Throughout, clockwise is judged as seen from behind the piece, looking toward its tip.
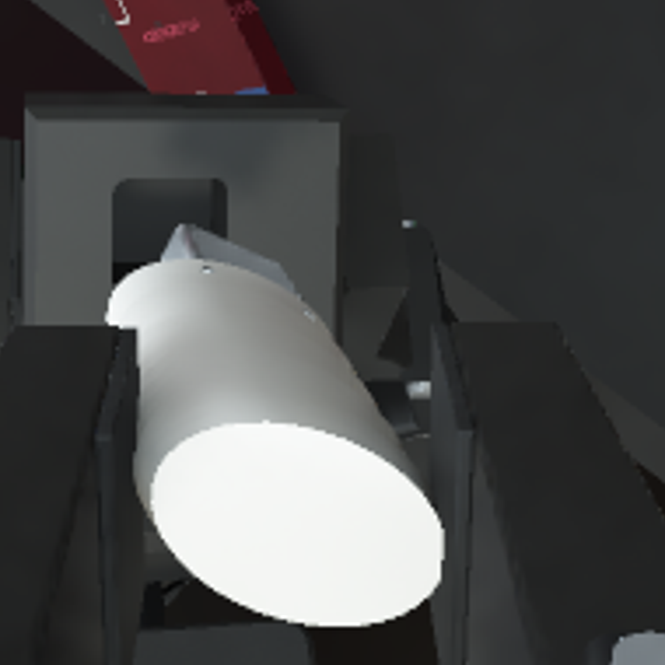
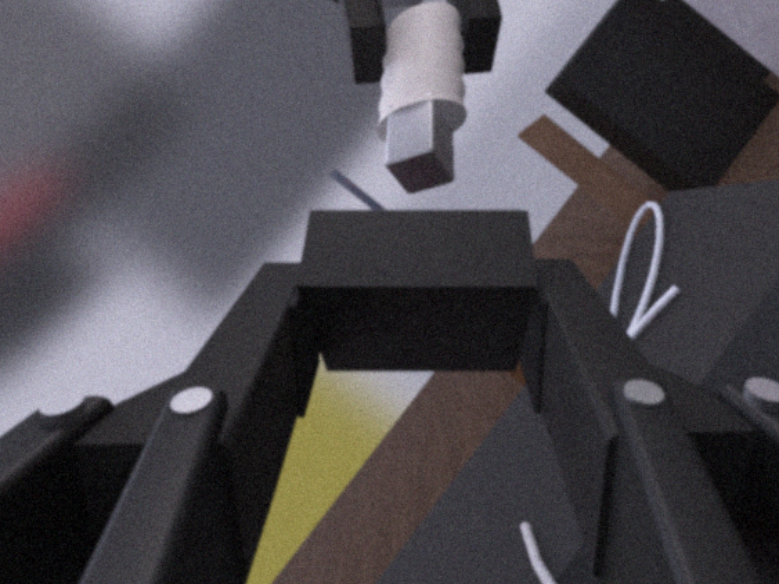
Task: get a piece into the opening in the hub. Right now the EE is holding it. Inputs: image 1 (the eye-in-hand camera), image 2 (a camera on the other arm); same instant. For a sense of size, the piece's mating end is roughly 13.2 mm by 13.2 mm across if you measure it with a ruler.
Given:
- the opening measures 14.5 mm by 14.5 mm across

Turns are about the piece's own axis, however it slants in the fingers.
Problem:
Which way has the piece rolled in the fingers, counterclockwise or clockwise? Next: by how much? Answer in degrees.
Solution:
Clockwise, 27°
